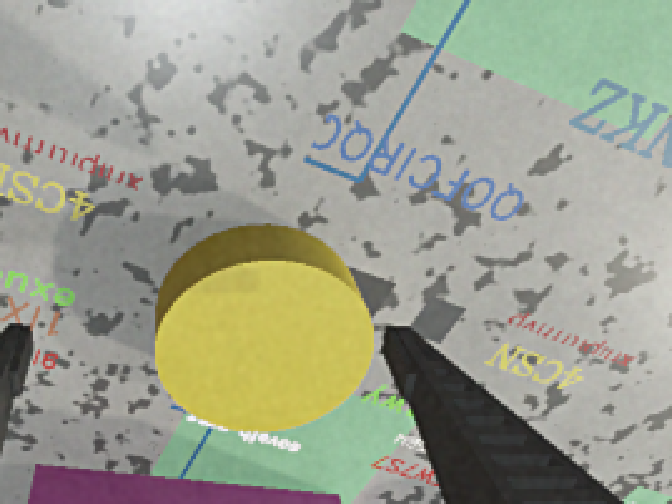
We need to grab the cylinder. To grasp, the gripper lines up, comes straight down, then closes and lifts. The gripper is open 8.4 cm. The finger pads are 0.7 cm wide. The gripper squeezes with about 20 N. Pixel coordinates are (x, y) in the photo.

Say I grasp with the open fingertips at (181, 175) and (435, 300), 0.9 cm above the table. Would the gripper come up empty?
Yes
